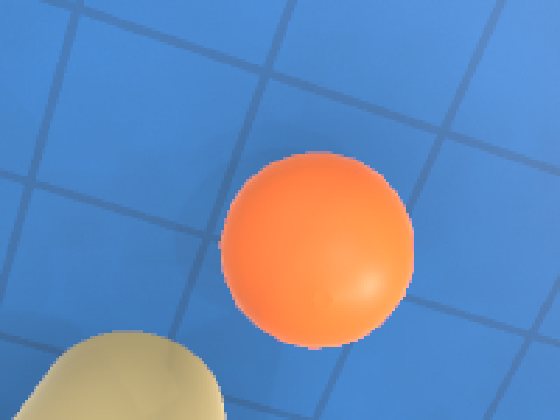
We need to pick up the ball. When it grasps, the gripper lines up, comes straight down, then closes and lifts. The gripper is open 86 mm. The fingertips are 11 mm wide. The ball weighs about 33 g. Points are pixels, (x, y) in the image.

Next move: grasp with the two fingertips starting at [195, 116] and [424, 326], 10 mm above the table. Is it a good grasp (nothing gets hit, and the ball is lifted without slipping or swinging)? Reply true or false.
true
